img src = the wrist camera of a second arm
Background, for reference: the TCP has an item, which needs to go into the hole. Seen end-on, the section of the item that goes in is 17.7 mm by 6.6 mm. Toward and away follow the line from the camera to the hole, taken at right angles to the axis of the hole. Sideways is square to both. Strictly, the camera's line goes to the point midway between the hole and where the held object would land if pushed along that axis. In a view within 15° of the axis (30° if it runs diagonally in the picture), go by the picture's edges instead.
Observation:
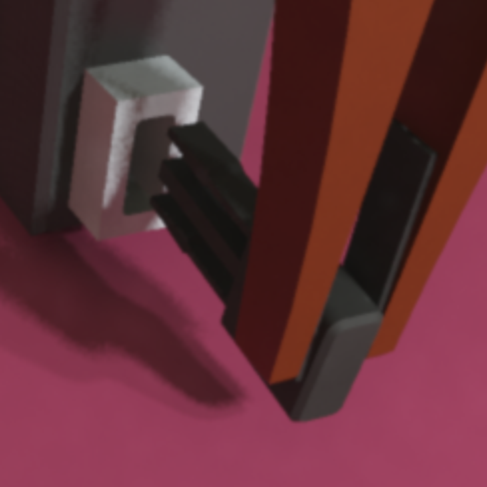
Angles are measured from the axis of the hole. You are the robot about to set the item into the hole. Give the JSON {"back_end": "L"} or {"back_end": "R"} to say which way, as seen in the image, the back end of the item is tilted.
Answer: {"back_end": "L"}
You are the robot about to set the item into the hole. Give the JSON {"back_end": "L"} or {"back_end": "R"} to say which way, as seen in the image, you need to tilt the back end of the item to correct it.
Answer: {"back_end": "R"}
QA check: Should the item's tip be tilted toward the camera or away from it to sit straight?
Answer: The tip should be tilted 5° away from the camera.
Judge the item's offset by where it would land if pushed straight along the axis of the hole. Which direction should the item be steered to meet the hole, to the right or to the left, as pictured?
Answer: It should be steered to the left.
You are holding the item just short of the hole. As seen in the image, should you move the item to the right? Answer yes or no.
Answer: No
